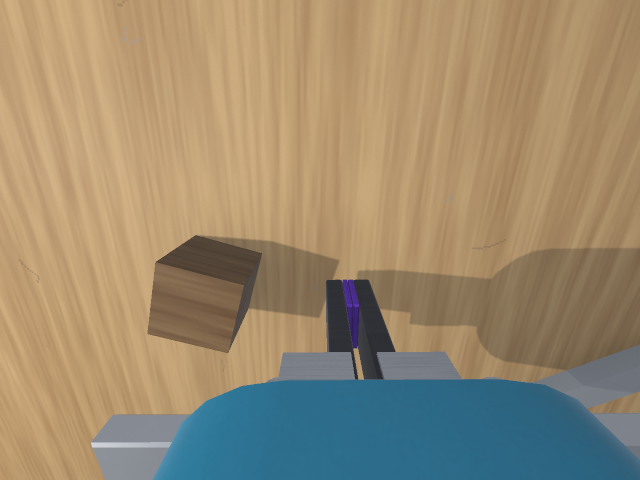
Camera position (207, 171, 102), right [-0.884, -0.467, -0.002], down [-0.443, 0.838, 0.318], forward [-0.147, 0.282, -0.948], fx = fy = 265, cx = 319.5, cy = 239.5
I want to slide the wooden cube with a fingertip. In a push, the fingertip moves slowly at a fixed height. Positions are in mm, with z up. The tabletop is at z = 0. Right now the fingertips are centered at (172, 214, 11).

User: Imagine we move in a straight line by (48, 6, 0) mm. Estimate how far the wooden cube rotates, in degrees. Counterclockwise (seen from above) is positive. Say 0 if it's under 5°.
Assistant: 38

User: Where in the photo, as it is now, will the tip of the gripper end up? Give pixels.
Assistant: (226, 258)

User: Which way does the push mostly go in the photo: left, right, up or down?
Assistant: left

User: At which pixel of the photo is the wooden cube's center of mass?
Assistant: (210, 289)

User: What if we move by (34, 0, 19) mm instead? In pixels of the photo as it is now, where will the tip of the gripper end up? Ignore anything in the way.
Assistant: (256, 286)
